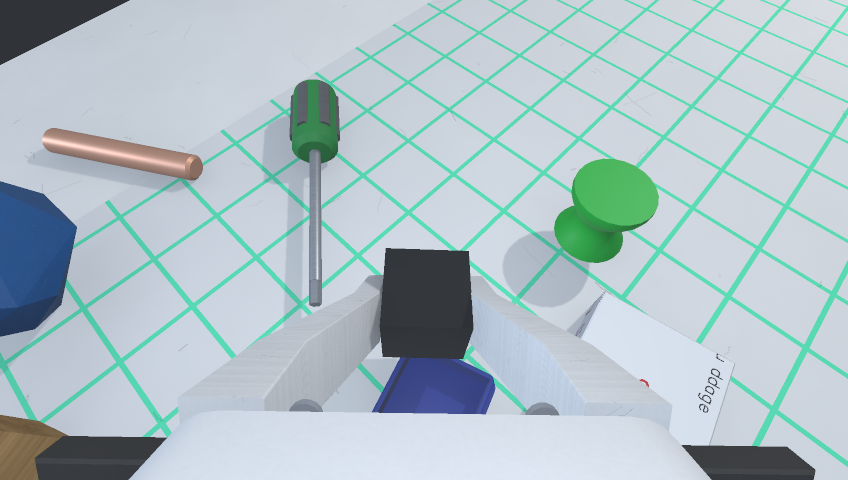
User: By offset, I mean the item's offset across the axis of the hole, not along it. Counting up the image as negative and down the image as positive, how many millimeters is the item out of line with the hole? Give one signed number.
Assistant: -24.9 mm
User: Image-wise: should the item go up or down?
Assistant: Down
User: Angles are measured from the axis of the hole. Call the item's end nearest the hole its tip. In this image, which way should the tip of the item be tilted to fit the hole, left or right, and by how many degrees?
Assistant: Right, 3 degrees
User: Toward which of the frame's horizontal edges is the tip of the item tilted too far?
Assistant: Toward the bottom edge
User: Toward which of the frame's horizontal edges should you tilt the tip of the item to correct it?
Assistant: Toward the top edge
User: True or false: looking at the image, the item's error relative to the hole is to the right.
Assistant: False
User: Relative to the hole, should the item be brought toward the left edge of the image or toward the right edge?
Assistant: It should be brought toward the right edge.
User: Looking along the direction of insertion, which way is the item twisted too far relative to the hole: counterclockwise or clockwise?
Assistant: counterclockwise
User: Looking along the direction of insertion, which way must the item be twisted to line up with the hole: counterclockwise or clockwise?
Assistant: clockwise
